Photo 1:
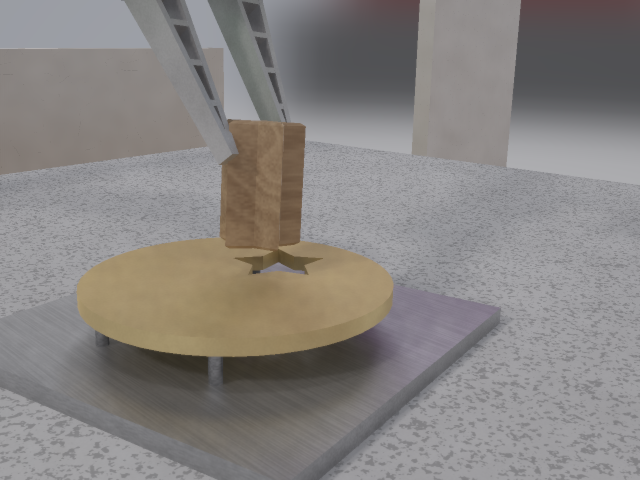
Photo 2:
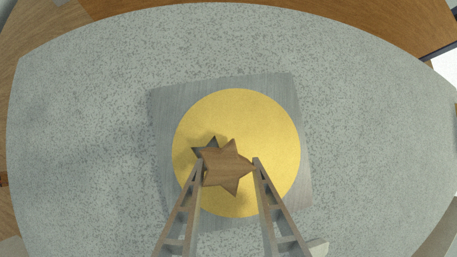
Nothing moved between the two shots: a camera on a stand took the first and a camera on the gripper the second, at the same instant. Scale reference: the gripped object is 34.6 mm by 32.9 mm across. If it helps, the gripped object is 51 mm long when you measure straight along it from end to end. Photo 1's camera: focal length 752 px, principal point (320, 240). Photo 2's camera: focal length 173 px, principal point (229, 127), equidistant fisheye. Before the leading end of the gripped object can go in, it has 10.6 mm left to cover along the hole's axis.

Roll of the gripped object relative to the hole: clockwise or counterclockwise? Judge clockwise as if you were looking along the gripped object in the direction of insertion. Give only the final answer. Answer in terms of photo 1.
Clockwise
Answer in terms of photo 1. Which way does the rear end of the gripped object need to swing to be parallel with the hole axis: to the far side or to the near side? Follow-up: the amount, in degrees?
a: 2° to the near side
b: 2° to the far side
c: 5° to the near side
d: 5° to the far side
c
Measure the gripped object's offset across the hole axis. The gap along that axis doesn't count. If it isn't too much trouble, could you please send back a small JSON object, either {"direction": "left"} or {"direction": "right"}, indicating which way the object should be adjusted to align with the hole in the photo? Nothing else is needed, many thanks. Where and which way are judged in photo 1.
{"direction": "right"}
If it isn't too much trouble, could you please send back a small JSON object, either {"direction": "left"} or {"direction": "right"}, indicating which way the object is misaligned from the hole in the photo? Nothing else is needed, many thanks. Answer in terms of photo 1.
{"direction": "left"}
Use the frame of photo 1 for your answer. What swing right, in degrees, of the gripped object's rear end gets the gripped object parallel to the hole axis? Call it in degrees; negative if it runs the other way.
-2
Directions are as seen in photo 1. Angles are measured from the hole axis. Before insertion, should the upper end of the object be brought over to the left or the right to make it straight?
left
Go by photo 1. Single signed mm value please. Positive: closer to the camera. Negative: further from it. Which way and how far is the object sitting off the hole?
9
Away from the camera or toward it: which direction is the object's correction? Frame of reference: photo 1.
Away from the camera.
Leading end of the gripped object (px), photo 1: (257, 244)
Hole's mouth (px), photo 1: (278, 262)
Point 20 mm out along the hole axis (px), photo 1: (278, 217)
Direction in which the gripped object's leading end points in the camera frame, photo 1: [-0.05, 0.98, 0.17]
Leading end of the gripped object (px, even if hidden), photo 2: (225, 158)
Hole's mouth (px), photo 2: (211, 158)
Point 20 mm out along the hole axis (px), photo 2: (211, 159)
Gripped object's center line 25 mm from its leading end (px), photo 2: (225, 163)
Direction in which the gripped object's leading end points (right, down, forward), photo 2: [-0.01, 0.07, 1.00]
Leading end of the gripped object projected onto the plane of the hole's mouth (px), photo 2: (224, 158)
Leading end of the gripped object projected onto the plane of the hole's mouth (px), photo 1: (257, 268)
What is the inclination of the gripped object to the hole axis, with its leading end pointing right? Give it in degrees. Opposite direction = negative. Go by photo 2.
5
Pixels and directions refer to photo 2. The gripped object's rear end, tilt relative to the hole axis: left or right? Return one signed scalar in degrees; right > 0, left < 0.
-5
